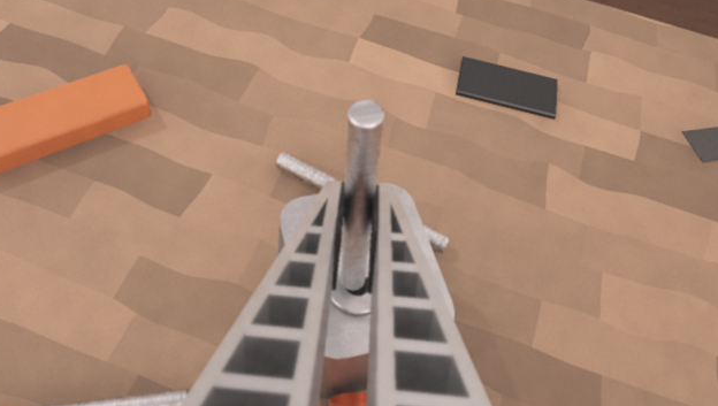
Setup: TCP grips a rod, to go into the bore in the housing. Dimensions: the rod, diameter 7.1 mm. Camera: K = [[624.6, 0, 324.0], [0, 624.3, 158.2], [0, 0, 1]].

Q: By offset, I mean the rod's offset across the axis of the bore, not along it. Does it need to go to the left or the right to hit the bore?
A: right
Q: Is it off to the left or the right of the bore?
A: left
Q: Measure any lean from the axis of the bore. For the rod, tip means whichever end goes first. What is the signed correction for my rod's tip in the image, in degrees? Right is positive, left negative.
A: -5.2°
